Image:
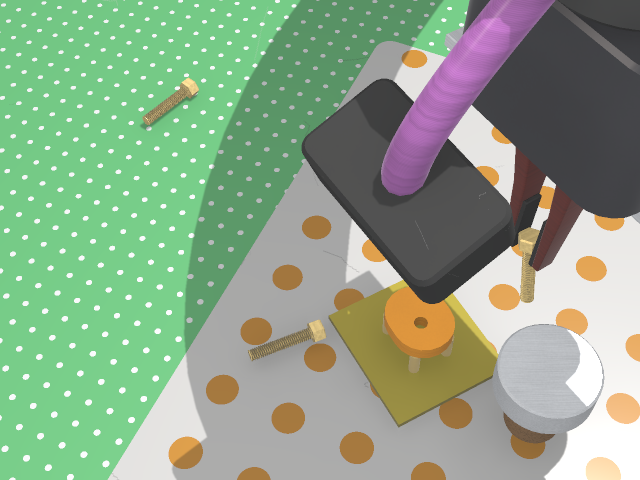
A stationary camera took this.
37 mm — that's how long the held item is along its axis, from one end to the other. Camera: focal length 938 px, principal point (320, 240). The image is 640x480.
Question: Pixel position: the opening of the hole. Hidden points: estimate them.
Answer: (420, 322)
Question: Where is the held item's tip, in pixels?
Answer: (526, 298)
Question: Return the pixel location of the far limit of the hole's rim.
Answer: (422, 317)
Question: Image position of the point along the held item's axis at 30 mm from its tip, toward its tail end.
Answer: (530, 247)
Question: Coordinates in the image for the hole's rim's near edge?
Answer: (419, 328)
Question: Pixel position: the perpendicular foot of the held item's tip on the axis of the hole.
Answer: (424, 298)
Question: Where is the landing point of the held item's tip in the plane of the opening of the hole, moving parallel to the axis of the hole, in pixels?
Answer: (519, 322)
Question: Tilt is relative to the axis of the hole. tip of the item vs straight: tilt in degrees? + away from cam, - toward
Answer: -11.4°
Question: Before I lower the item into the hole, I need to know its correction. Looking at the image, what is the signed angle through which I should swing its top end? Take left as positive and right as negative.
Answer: -8.4°
